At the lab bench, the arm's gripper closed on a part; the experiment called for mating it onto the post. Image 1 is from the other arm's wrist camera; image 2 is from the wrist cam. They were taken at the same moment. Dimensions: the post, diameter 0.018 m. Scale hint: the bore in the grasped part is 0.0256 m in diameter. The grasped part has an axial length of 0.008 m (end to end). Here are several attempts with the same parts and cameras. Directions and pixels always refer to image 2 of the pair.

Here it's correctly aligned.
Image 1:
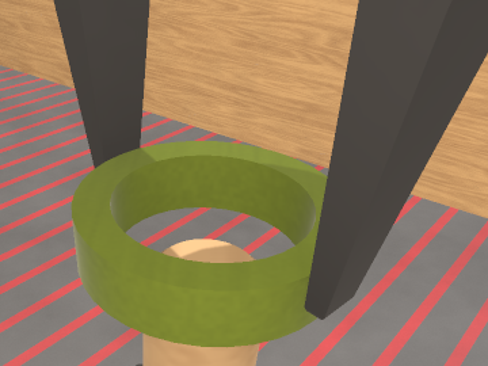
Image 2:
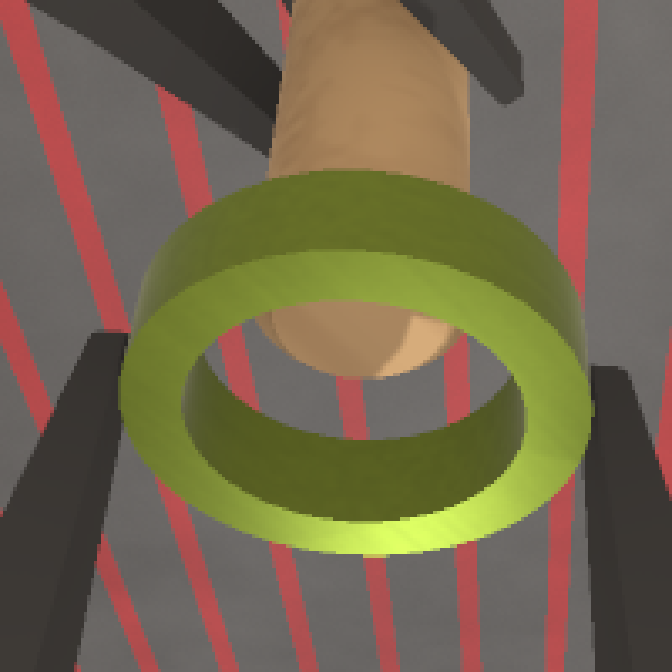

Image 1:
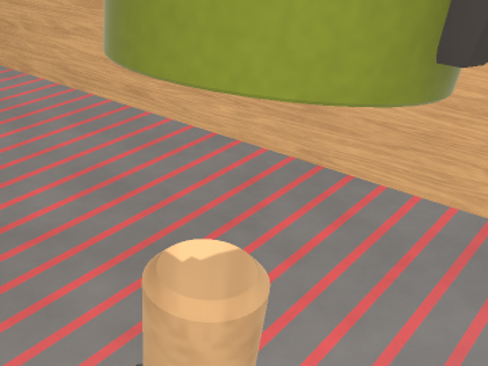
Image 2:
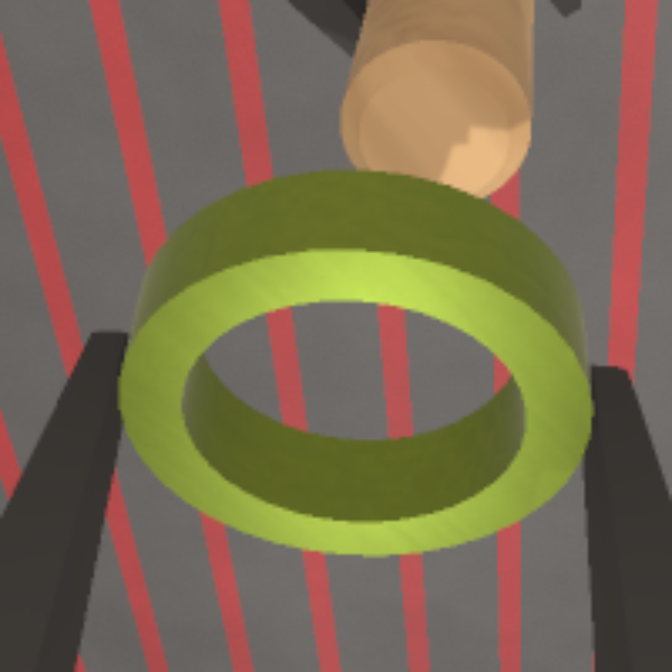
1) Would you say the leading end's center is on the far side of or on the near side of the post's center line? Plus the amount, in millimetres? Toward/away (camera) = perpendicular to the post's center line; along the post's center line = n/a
3 mm to the far side
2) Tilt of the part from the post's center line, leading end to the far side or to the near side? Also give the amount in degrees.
8 degrees to the near side

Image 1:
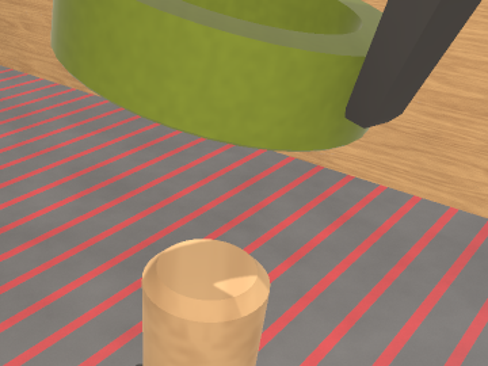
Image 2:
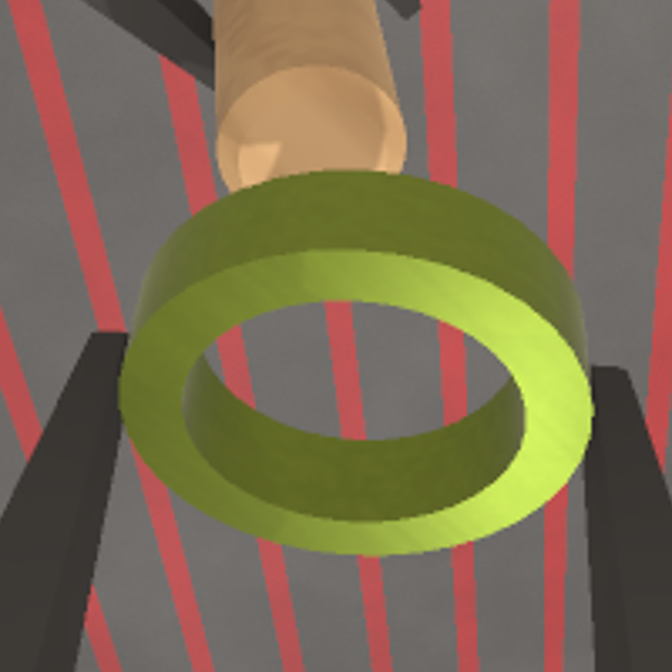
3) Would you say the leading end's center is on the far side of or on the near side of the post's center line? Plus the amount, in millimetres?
1 mm to the far side
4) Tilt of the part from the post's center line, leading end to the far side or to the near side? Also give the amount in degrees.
7 degrees to the near side

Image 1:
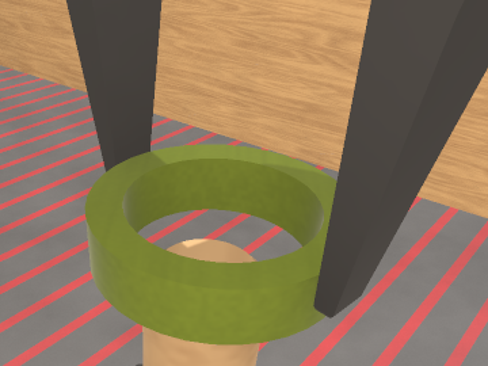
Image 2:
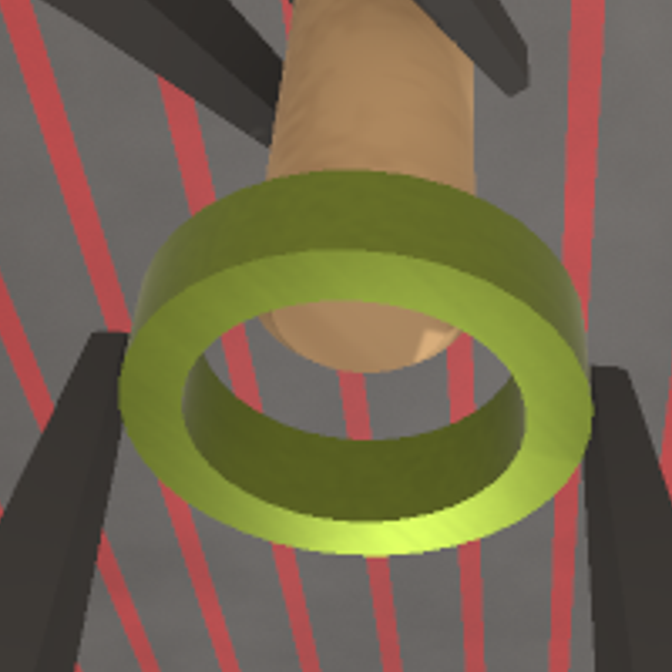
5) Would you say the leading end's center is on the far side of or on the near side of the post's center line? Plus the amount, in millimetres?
2 mm to the far side
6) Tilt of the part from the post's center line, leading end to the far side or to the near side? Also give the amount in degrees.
0 degrees

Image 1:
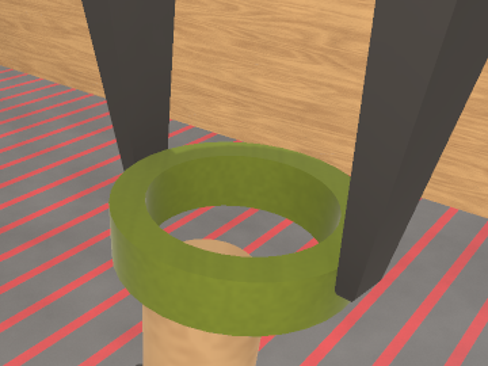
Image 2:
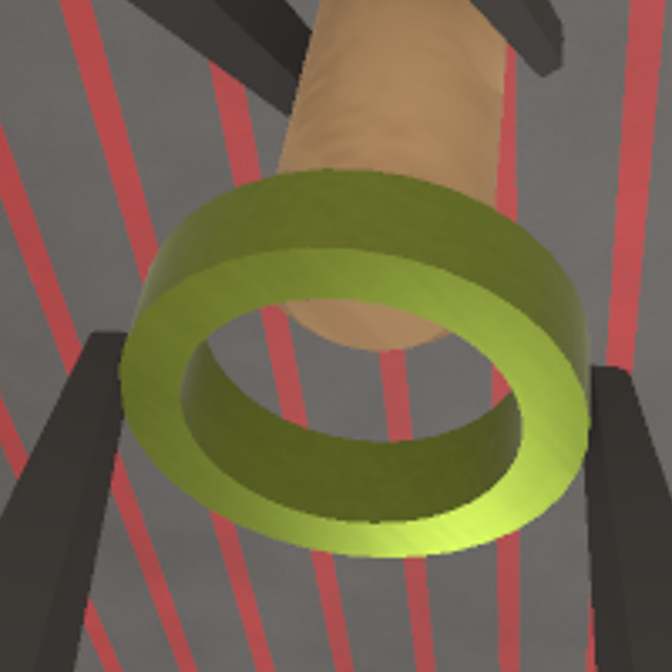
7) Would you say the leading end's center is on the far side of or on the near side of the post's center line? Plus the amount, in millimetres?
5 mm to the far side
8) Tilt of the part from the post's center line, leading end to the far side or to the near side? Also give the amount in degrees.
0 degrees
